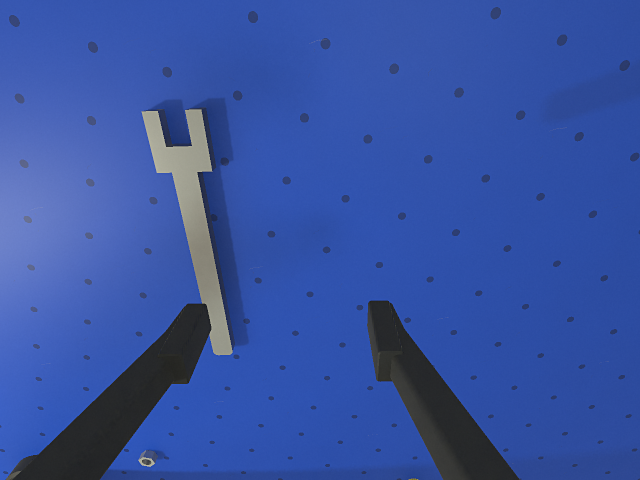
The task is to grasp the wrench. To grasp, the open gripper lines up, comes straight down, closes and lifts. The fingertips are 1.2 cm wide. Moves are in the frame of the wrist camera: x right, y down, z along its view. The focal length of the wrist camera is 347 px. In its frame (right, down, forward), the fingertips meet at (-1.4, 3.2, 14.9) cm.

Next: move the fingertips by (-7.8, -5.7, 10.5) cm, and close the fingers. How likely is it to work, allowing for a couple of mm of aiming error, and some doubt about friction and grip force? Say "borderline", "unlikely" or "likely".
likely
